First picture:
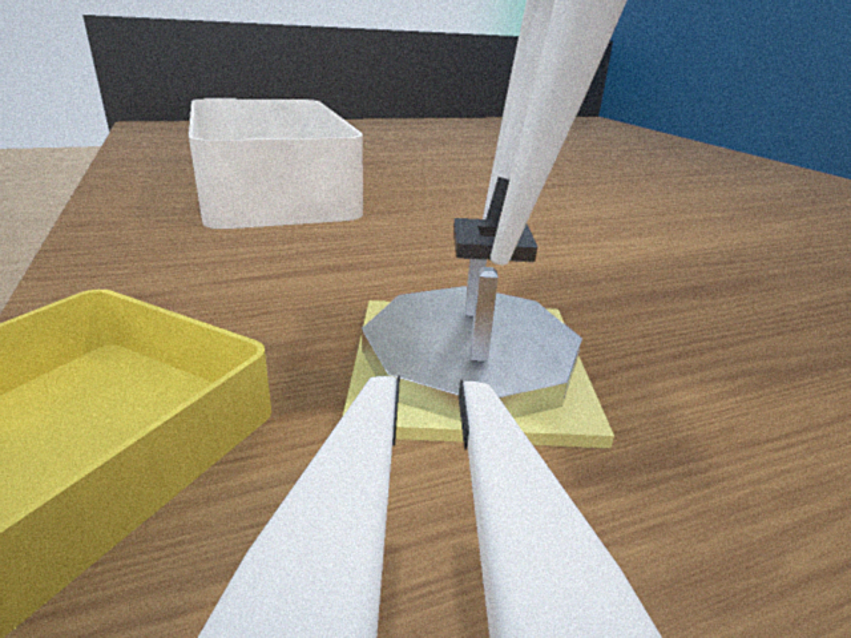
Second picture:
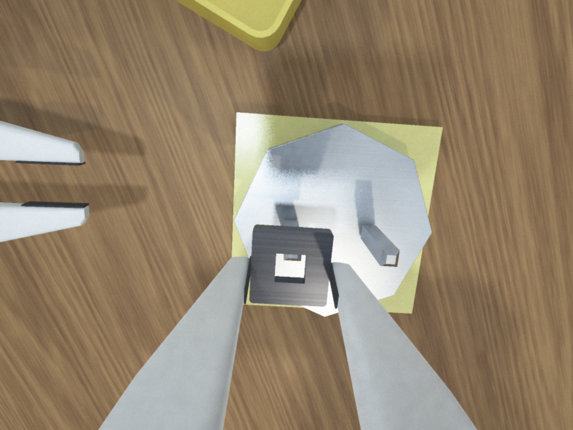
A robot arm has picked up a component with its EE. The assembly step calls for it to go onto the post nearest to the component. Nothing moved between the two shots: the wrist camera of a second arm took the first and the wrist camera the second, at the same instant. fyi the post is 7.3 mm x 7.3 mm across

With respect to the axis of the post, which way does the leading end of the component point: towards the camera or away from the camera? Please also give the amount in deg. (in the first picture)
0 degrees
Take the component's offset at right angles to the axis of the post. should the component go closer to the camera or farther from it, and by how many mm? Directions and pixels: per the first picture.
farther from the camera, 1.4 mm
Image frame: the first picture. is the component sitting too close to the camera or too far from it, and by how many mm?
too close to the camera, 1.4 mm
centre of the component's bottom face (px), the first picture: [492, 246]
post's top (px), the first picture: [488, 269]
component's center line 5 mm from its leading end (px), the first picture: [493, 233]
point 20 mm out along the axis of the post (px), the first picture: [494, 220]
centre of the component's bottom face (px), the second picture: [290, 263]
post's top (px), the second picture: [293, 253]
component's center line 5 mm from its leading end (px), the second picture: [290, 268]
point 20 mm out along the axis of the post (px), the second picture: [295, 273]
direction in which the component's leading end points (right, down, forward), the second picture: [-0.02, -0.25, 0.97]
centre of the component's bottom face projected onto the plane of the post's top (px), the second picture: [289, 253]
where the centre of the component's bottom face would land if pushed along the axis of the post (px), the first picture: [489, 270]
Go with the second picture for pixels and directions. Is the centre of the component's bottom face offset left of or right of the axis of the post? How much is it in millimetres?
1.4 mm left
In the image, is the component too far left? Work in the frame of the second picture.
Yes
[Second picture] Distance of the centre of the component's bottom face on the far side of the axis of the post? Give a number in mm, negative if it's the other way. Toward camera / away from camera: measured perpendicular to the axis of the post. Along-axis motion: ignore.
-0.1
